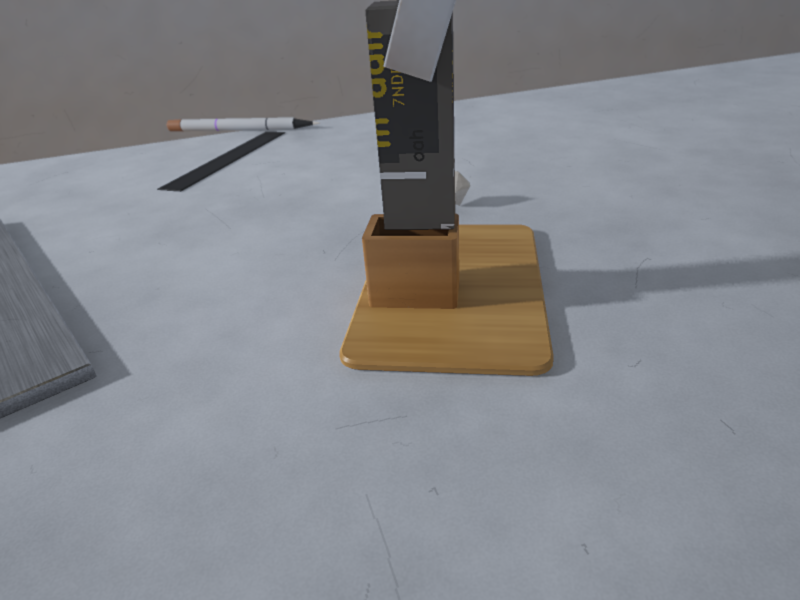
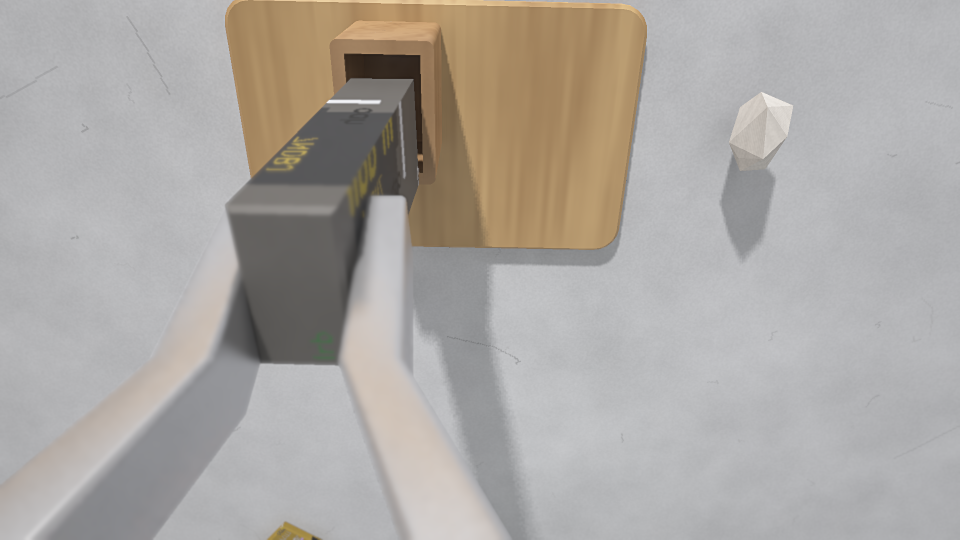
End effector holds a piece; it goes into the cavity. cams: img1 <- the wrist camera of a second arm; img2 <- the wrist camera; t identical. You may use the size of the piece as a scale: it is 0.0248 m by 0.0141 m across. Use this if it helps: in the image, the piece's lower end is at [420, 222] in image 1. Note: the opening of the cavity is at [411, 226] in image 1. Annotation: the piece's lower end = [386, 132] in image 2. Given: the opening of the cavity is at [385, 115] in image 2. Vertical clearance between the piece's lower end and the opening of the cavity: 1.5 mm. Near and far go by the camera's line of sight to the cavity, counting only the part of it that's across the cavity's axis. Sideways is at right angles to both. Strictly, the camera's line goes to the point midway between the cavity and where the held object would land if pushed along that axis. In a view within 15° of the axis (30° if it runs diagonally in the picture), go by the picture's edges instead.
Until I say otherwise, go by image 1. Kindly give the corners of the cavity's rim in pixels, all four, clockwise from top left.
[378, 217], [450, 216], [447, 236], [370, 236]
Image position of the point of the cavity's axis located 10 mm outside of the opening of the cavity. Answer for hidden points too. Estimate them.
[410, 200]
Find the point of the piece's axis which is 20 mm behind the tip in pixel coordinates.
[418, 169]
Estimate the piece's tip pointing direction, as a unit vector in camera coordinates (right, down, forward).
[0.07, 0.83, 0.55]
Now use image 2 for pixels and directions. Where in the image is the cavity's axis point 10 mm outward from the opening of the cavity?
[379, 128]
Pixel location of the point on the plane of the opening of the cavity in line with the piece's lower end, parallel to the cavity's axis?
[387, 130]
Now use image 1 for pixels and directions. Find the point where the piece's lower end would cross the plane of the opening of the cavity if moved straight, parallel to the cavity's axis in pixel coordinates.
[421, 225]
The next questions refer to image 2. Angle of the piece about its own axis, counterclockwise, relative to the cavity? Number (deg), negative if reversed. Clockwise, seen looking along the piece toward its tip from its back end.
1
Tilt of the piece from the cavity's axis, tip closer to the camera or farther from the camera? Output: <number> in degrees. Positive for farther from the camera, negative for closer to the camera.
-1
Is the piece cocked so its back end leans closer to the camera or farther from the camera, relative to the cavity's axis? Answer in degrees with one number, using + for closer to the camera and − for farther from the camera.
-1
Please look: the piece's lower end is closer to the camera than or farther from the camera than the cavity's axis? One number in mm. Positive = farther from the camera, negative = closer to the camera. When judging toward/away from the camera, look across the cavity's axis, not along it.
2.9
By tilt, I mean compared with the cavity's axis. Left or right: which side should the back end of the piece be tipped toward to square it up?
Right
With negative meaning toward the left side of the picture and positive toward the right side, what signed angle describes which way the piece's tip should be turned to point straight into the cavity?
-2°
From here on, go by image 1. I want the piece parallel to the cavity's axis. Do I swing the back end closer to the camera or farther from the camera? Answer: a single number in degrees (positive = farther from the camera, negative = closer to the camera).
2
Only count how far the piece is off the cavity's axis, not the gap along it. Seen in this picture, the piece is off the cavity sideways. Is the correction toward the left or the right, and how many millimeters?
Toward the left, 3.4 mm
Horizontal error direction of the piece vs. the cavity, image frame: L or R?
R
